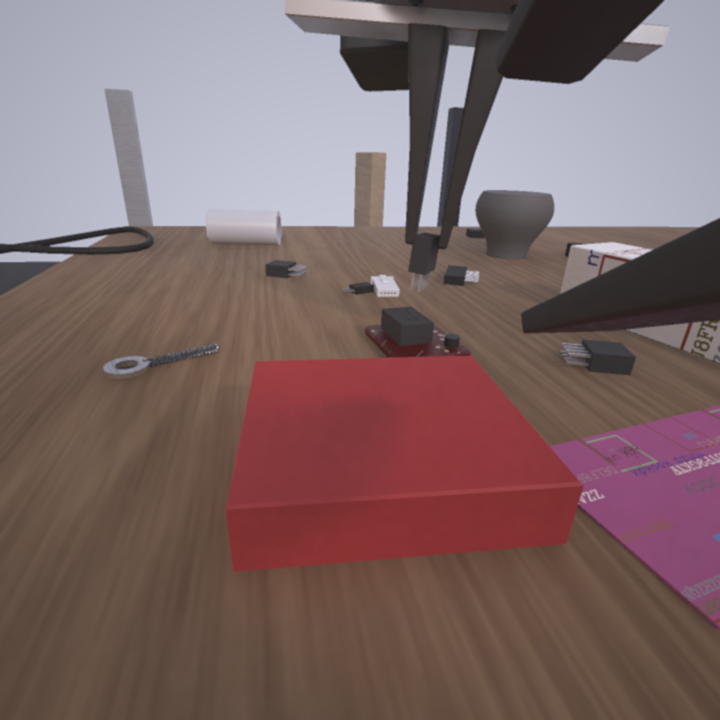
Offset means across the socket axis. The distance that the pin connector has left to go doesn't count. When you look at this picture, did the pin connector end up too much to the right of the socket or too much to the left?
right
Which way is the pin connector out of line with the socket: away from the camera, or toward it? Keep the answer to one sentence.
It is out of line away from the camera.
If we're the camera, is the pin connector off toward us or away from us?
away from us
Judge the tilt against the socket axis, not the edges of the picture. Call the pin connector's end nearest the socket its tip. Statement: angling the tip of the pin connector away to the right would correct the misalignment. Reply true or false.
true
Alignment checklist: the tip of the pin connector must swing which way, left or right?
right
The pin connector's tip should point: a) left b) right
b
